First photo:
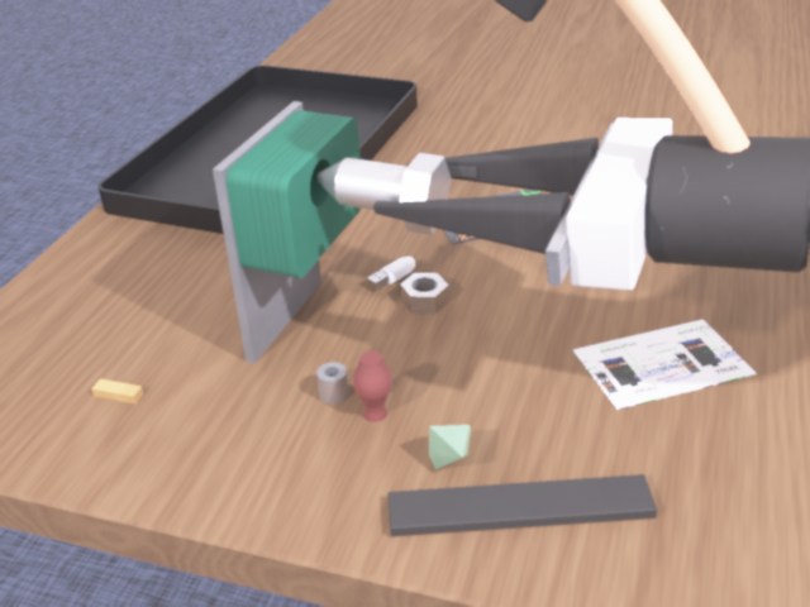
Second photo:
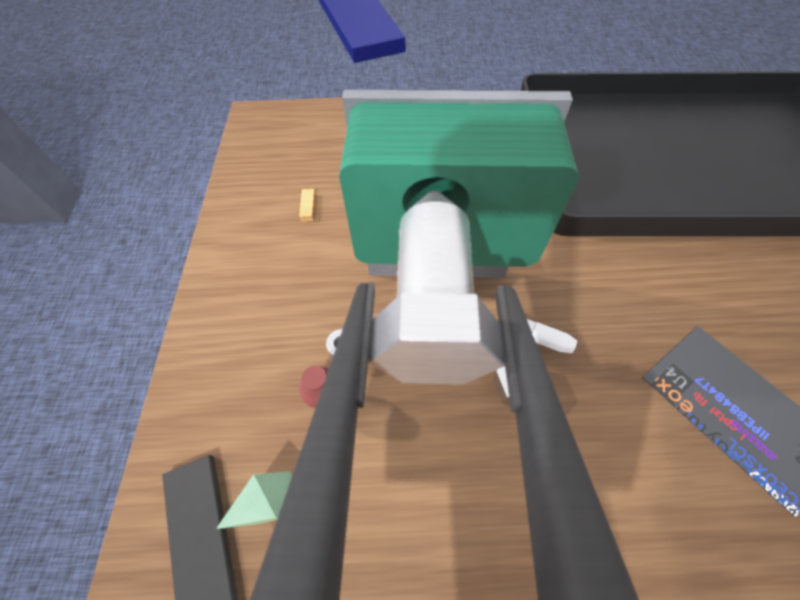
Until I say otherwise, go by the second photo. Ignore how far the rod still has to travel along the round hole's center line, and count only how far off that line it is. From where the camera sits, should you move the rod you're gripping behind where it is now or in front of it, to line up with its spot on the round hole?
Behind
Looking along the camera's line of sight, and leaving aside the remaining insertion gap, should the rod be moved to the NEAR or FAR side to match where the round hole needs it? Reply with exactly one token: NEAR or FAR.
FAR
